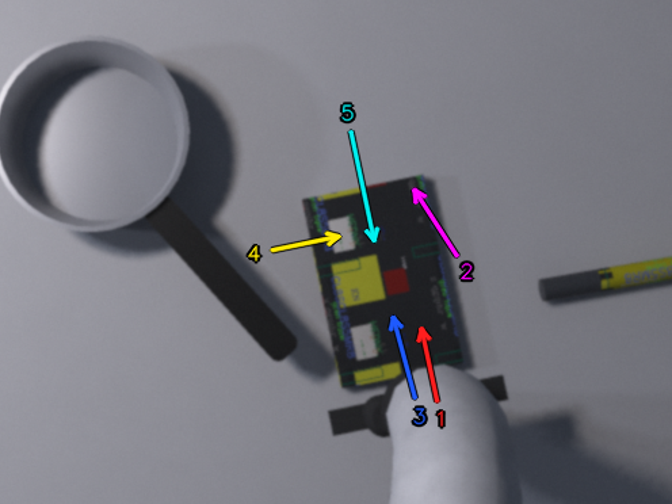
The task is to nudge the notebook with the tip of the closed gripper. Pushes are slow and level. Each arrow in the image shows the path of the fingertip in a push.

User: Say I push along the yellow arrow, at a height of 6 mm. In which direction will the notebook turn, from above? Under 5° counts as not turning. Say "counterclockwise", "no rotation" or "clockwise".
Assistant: clockwise
